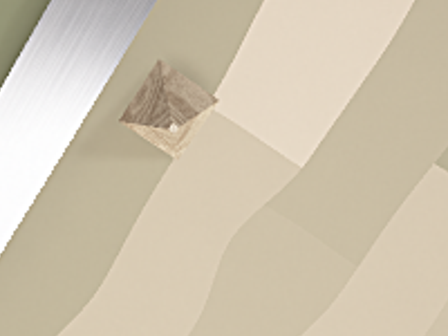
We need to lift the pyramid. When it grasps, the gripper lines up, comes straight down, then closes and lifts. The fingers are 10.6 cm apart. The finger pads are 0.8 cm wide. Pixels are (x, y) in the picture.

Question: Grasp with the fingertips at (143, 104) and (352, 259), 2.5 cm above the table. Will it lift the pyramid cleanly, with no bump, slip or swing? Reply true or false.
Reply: true
